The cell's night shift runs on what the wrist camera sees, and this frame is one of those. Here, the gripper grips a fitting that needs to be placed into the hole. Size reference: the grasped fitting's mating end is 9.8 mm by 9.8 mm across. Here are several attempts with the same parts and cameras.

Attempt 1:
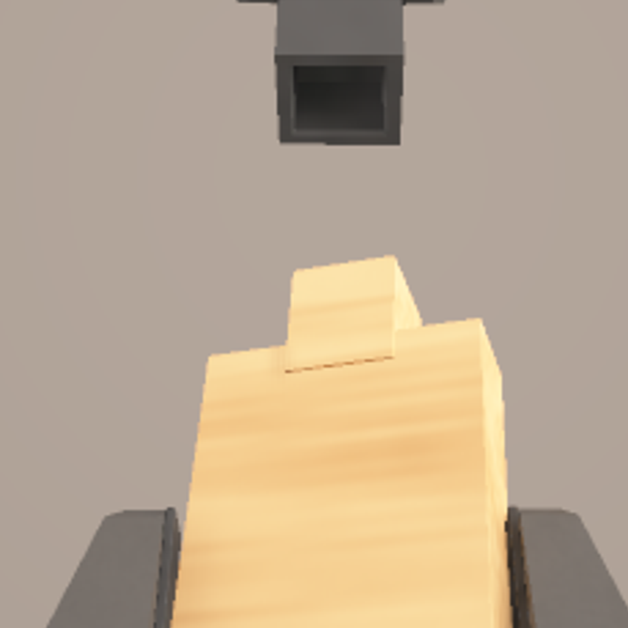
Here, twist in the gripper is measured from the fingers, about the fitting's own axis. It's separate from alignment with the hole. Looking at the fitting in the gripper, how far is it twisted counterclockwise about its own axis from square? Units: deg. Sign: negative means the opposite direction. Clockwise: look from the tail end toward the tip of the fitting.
16.7

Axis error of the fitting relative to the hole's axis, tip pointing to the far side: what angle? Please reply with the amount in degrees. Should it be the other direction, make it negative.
0.5

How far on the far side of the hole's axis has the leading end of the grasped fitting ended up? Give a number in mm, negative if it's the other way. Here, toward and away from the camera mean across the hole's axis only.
-2
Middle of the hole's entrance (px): (339, 101)
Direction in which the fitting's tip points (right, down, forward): [0.04, -0.73, 0.68]

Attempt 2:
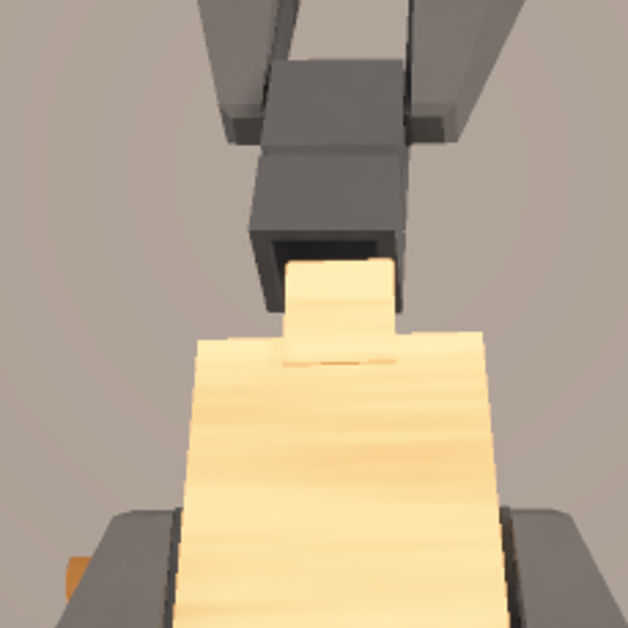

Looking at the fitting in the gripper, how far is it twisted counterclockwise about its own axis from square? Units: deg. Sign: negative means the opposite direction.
2.7

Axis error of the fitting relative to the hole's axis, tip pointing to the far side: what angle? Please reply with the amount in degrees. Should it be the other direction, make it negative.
2.6

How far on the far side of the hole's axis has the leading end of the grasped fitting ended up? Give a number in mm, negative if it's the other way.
-2
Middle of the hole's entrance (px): (328, 273)
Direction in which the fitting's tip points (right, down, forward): [-0.01, -0.74, 0.67]

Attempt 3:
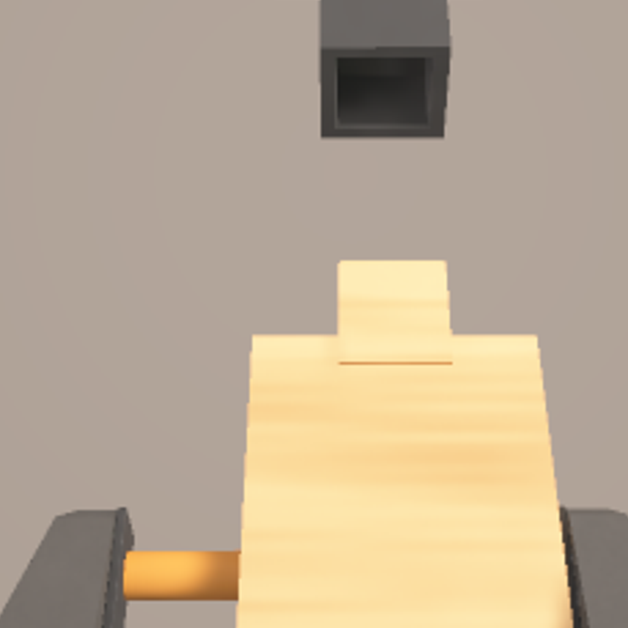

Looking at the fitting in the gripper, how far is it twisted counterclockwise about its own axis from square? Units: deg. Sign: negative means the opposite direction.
0.0

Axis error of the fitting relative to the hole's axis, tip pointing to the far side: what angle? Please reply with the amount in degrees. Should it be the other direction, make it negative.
0.0

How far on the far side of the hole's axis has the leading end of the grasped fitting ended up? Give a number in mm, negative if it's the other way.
0
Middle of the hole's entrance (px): (383, 94)
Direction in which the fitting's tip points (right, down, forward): [-0.01, -0.74, 0.67]

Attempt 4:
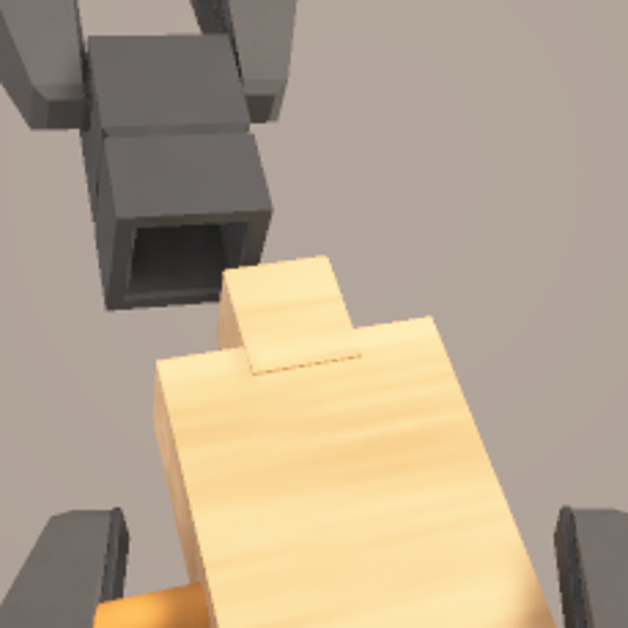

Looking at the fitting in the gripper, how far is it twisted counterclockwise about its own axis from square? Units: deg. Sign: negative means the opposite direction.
-8.9

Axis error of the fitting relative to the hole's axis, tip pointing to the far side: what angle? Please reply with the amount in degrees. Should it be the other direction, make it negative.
0.8

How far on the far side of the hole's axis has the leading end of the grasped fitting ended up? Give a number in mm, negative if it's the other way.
5
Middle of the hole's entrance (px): (187, 261)
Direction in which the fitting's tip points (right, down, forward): [-0.29, -0.74, 0.61]

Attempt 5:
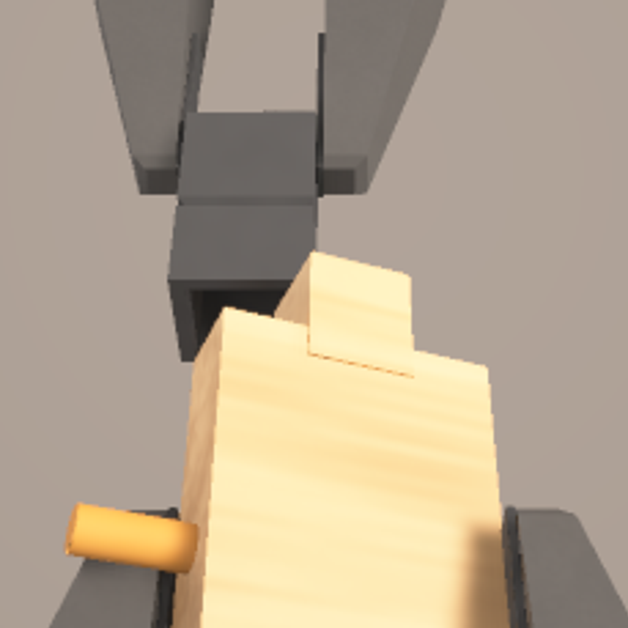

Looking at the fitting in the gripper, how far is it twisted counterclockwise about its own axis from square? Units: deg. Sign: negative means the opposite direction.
-21.9

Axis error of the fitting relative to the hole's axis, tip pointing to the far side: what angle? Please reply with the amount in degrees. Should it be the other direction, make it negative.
0.0

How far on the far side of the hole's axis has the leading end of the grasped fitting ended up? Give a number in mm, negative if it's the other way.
-7
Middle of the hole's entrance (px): (244, 322)
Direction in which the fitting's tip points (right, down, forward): [-0.01, -0.74, 0.67]

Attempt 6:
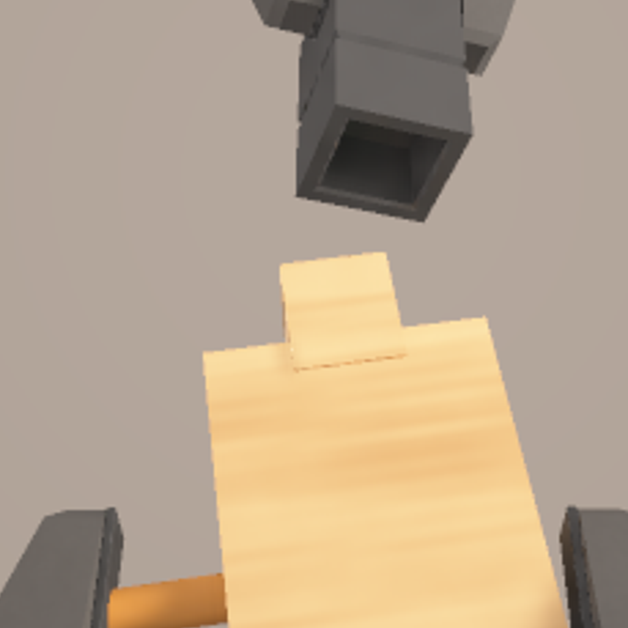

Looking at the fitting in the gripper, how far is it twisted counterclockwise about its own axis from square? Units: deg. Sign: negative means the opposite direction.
-0.2

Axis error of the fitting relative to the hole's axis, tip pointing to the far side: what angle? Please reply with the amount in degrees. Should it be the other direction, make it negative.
-2.4

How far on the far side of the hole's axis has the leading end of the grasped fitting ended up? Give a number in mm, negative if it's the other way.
3
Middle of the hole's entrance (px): (382, 166)
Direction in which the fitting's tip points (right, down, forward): [-0.15, -0.76, 0.63]

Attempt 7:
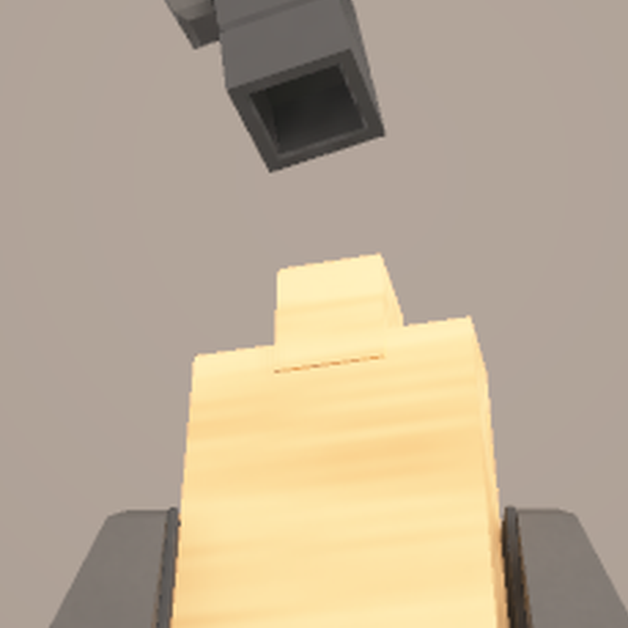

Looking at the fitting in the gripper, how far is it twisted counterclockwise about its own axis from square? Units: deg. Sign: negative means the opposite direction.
13.6

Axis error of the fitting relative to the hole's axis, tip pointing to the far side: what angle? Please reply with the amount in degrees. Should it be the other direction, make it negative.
-0.8

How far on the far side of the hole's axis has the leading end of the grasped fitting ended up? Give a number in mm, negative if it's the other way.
0
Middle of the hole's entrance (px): (308, 113)
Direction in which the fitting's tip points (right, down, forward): [-0.01, -0.74, 0.67]

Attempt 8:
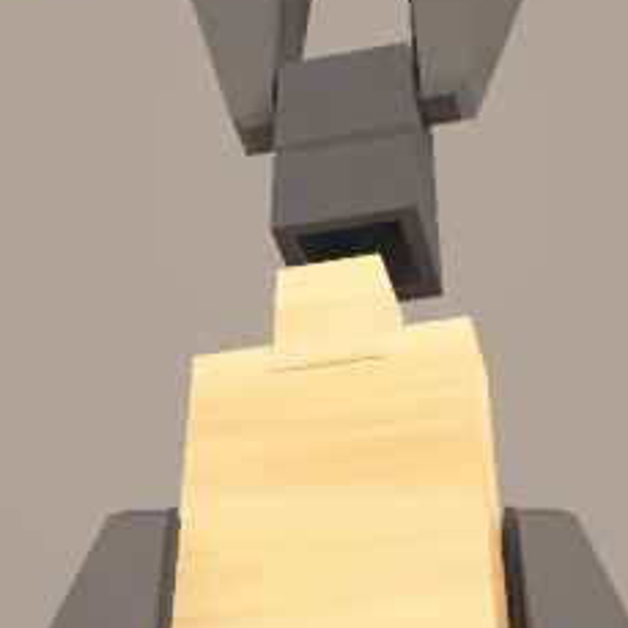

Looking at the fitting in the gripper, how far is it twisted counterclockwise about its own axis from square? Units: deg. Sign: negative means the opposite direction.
13.9

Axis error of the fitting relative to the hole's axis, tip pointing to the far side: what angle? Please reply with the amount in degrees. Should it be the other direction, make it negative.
-0.6

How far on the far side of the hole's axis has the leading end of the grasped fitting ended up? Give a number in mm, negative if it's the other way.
1
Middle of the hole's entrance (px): (359, 263)
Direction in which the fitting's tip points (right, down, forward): [-0.01, -0.74, 0.67]
